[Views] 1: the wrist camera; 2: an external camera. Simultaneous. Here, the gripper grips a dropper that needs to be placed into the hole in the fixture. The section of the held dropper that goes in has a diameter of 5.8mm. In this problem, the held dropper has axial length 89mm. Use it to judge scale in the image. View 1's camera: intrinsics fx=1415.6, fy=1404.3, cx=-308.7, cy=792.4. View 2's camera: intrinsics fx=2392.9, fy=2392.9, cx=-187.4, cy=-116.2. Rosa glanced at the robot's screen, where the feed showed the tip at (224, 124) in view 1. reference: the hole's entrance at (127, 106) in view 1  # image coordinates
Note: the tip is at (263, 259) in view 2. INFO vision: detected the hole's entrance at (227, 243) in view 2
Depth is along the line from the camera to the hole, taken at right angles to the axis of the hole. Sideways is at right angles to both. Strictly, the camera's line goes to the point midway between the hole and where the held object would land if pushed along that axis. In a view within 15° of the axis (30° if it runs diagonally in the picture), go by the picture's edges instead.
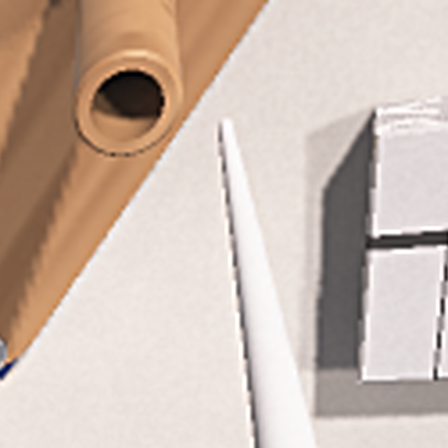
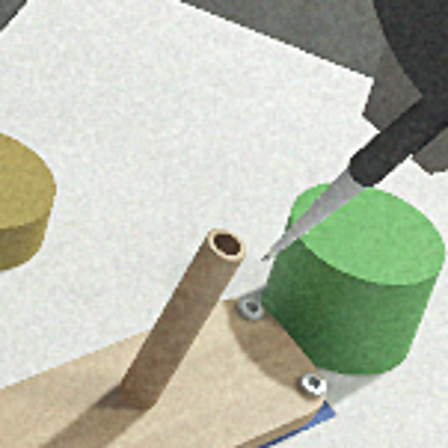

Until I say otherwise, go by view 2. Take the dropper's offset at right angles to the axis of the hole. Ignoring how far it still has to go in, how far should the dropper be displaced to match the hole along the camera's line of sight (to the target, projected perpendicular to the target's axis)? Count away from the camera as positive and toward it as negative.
+0.7 mm

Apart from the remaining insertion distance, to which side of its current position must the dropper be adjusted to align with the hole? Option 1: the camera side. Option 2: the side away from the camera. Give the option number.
2

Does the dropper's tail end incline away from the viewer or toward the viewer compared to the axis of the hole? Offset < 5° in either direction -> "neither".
Toward

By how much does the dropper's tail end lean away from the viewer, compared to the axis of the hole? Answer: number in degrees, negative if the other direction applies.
-18.4

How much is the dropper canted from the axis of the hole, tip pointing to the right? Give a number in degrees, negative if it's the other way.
-7.9

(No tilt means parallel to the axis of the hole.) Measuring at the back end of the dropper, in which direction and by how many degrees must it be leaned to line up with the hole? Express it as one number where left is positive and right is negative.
+7.9°
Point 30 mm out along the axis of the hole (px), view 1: (130, 277)
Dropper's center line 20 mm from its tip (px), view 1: (258, 302)
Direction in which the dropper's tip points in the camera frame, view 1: [0.01, -0.92, 0.39]
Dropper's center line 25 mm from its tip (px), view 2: (310, 218)
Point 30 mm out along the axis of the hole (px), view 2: (281, 152)
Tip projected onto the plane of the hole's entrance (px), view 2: (259, 266)
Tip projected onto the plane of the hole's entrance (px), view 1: (223, 112)

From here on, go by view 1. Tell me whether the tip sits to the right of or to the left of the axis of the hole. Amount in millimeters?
Right, 7.9 mm
